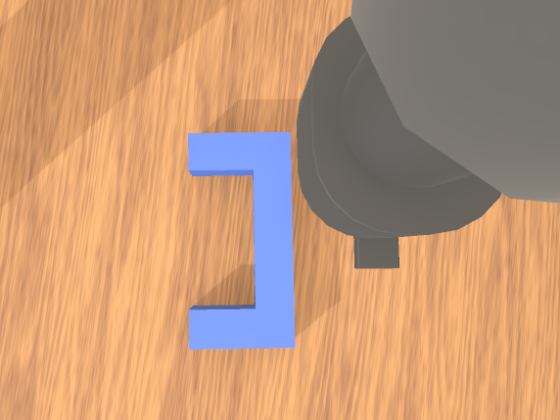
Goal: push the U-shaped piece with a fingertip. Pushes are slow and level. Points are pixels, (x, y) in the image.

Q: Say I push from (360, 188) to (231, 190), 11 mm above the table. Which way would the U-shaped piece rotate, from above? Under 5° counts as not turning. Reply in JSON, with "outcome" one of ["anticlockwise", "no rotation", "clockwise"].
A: {"outcome": "anticlockwise"}
